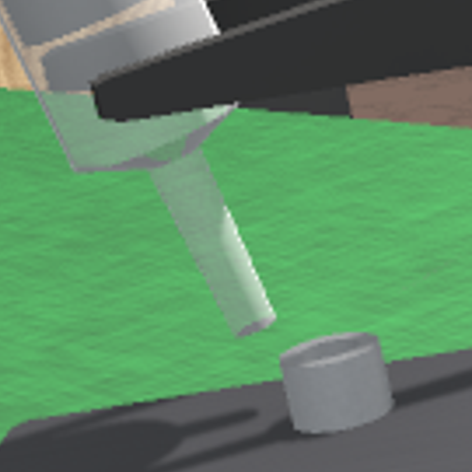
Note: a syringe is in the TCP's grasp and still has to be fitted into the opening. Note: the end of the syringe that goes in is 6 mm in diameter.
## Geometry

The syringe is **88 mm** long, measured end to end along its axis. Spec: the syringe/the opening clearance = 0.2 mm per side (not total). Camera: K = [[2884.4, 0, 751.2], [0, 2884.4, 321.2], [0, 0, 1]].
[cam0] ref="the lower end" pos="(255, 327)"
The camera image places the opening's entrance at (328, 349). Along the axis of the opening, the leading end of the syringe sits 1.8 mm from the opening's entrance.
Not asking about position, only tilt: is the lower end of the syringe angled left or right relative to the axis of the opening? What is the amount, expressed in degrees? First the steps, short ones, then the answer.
Lower end at (255, 327)
30 mm back along its center line: (132, 72)
If it were straight, that would be at (192, 55)
The difference has a component of 62.6 px left
At about 9.77 px/mm, that's 62.6 / 9.77 = 6.4 mm
Its tail end leans asin(6.4 / 30) = 12° that way, so its lower end points right
Answer: Right, 12°
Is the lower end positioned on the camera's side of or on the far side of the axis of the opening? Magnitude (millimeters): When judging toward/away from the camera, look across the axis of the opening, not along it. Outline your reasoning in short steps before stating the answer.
Lower end at (255, 327), opening at (328, 349)
Gap along the axis ≈ 1.8 mm
Pushed straight in, it lands at (259, 343)
Its miss has a component of 21.4 px away from the camera
Scale that way ≈ 2.55 px/mm
Offset = 21.4 / 2.55 = 8.4 mm
Answer: Far side, 8.4 mm
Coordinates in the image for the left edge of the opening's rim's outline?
(298, 356)
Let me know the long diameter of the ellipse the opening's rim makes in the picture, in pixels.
61 px
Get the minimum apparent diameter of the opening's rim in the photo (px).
17 px
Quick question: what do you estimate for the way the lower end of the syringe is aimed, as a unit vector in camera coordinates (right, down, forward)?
[0.38, 0.88, 0.28]
